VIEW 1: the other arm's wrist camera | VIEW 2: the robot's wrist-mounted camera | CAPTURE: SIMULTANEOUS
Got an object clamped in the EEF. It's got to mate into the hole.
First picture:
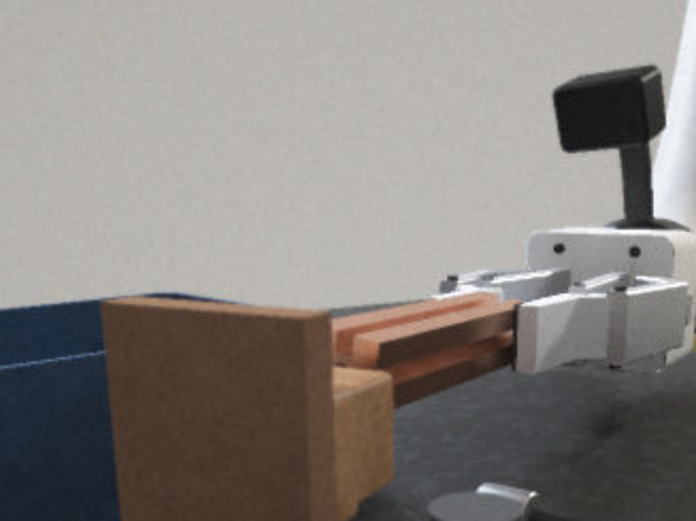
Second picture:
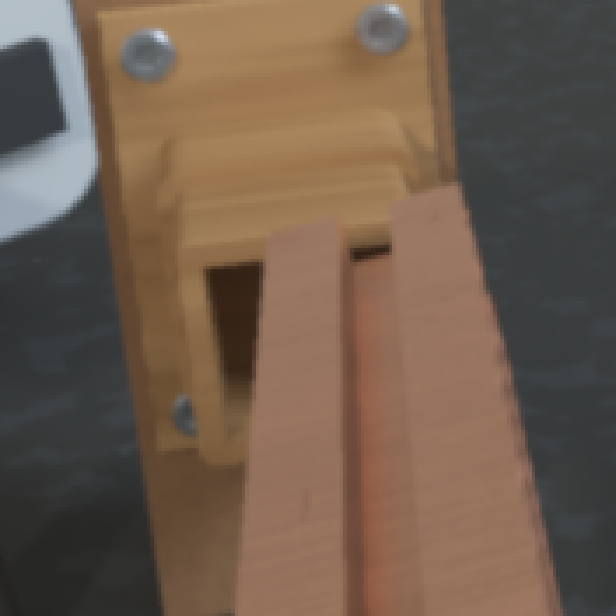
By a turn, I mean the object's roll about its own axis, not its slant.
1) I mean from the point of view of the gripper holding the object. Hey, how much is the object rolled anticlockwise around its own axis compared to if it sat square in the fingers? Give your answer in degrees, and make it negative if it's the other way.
9
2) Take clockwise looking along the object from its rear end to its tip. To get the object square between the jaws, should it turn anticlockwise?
No
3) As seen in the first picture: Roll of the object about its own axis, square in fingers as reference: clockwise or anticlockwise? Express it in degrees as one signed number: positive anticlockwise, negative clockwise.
-9
